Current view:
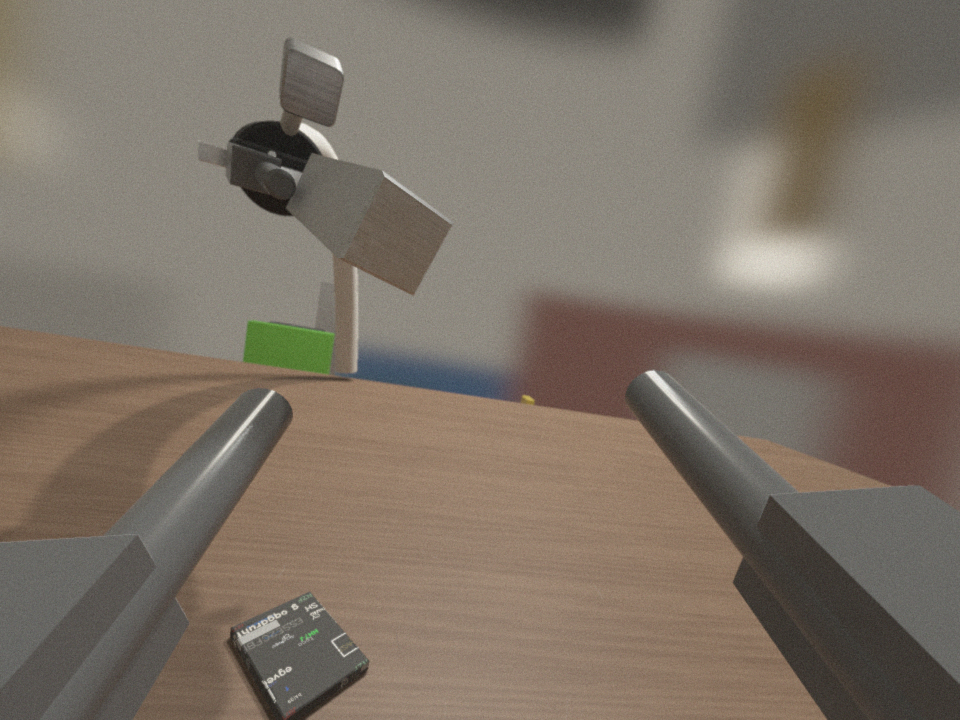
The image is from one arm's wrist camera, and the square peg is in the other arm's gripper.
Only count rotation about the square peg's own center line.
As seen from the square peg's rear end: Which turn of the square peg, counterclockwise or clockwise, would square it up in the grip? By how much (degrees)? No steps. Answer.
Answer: Clockwise, 16.6 deg
